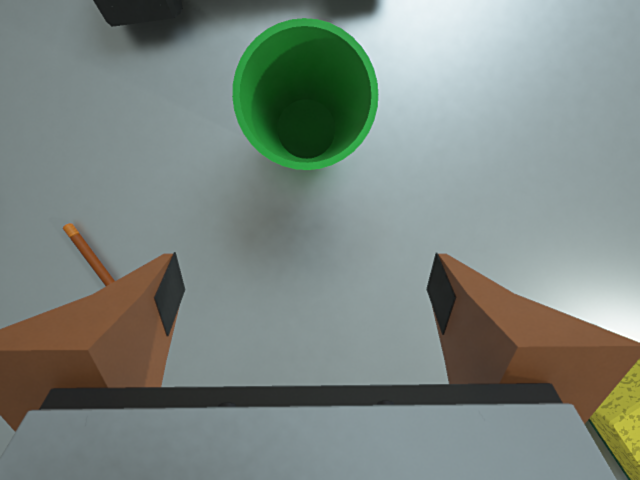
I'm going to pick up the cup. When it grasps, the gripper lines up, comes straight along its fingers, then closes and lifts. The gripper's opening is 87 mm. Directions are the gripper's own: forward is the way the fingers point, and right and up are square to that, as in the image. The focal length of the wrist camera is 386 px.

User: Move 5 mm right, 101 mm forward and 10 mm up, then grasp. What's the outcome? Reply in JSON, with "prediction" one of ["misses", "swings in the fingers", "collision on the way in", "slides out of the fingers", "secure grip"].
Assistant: {"prediction": "secure grip"}

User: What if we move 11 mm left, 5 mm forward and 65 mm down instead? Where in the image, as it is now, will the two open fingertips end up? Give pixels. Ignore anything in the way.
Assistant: (186, 372) and (377, 370)

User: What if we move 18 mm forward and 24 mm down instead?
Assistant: (203, 287) and (409, 287)

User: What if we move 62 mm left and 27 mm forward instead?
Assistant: (40, 225) and (260, 226)

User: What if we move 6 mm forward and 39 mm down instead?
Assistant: (202, 333) and (409, 332)

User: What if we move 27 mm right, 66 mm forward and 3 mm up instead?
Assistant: (273, 175) and (452, 176)

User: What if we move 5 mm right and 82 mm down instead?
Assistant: (225, 401) and (408, 399)

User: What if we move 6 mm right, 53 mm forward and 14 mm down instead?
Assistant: (228, 219) and (409, 220)

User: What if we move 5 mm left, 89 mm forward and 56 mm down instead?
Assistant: (229, 243) and (369, 243)
